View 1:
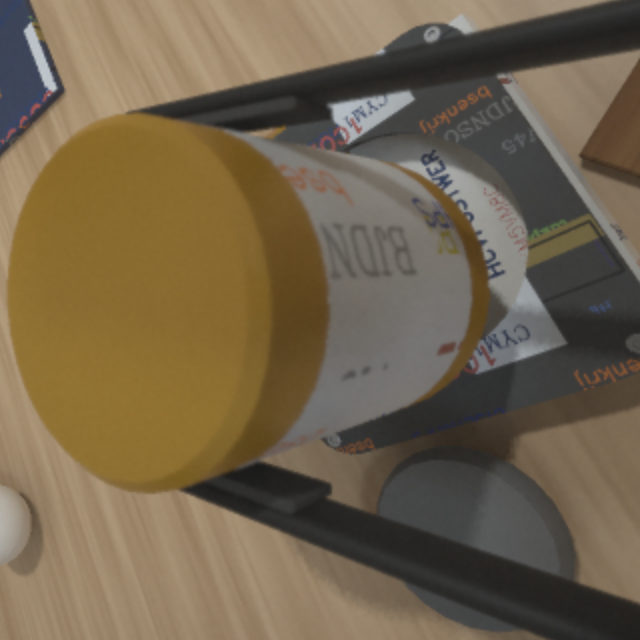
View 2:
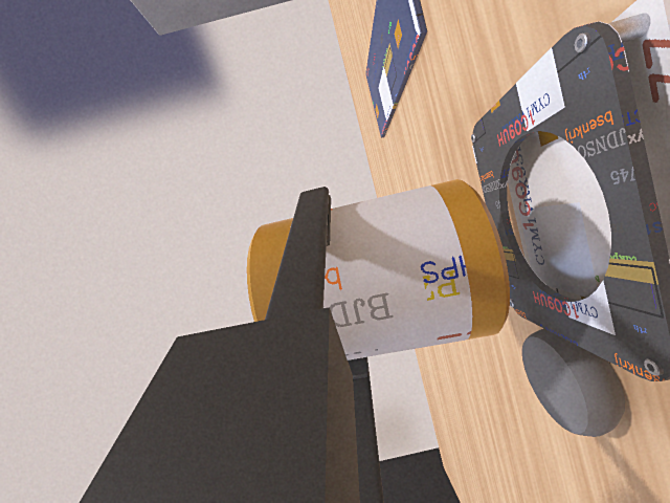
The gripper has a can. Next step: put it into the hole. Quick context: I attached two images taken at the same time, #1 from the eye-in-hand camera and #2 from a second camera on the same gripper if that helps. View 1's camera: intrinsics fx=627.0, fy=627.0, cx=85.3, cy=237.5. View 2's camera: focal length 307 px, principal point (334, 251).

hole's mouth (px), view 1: (390, 247)
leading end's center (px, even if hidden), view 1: (352, 283)
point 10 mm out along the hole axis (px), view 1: (374, 248)
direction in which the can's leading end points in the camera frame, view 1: [0.77, 0.01, 0.64]
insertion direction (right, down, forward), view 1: [0.75, 0.01, 0.67]
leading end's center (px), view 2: (474, 255)
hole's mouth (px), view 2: (541, 218)
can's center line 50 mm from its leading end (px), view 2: (344, 281)
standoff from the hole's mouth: 0.0241 m
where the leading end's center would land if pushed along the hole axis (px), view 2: (541, 239)
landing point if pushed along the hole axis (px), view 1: (395, 279)
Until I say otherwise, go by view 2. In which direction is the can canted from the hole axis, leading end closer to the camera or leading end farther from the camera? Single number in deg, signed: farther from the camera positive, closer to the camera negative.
-1
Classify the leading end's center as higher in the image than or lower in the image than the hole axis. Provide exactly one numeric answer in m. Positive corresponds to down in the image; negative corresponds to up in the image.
0.0074
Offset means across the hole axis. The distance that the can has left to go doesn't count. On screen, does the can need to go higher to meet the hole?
Yes
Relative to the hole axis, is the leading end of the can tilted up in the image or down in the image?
down
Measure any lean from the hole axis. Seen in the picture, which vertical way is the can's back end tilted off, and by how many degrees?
Up, 2°
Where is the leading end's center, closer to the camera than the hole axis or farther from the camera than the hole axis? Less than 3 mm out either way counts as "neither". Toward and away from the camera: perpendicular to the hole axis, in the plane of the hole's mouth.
farther
